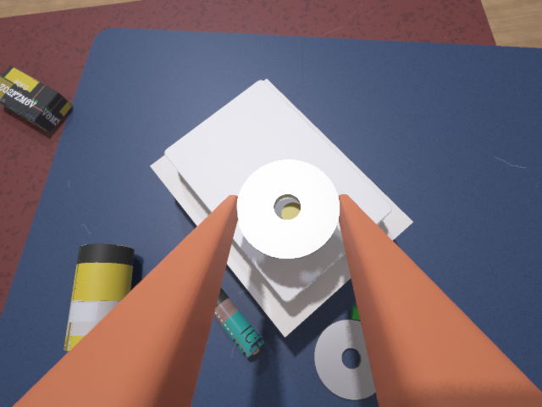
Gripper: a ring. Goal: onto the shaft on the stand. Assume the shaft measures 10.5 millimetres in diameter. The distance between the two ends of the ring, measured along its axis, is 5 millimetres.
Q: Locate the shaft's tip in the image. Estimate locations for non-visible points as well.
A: [293, 213]
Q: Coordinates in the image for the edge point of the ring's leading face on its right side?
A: [338, 207]
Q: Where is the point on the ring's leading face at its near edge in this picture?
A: [289, 260]
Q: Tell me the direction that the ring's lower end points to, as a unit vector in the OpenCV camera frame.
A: [0.10, 0.30, 0.95]
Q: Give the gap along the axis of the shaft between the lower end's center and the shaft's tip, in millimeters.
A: 5
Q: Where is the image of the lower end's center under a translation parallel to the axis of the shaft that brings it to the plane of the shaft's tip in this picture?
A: [288, 212]
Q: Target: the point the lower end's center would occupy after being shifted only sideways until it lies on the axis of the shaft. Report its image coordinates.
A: [292, 210]
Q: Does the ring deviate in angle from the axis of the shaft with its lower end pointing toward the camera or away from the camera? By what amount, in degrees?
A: 0 degrees
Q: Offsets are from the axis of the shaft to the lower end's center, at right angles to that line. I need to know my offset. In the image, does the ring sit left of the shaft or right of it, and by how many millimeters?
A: Left of it, 2 mm
